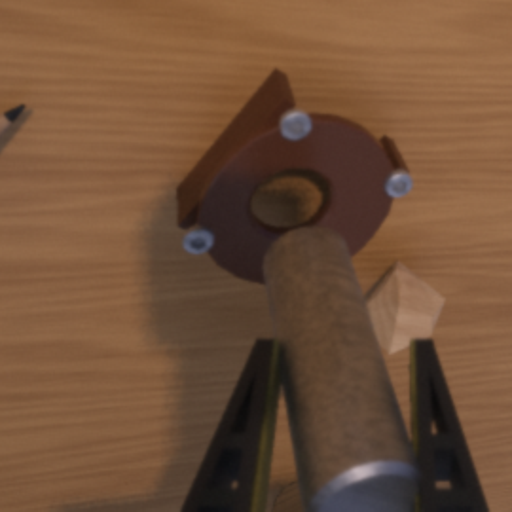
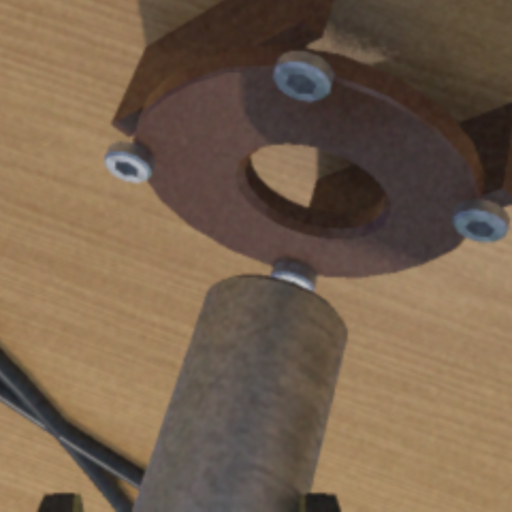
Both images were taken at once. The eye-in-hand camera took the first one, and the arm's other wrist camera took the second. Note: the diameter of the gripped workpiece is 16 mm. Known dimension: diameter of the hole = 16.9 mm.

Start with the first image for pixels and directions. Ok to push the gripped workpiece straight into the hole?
Yes. It's lined up and straight, so push it straight in.
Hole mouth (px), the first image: (292, 204)
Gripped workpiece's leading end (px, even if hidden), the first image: (305, 256)
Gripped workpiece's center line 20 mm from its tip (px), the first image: (326, 342)
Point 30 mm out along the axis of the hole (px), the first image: (320, 316)
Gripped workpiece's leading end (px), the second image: (278, 309)
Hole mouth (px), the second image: (312, 193)
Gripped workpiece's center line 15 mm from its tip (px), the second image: (239, 442)
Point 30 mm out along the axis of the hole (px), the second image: (240, 439)
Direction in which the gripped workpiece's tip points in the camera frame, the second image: [0.27, -0.71, 0.65]
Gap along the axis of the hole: 15.4 mm
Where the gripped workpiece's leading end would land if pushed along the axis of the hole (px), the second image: (312, 193)
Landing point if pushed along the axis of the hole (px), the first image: (292, 205)
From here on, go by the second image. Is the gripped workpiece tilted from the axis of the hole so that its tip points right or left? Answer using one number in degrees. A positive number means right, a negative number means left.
0.0
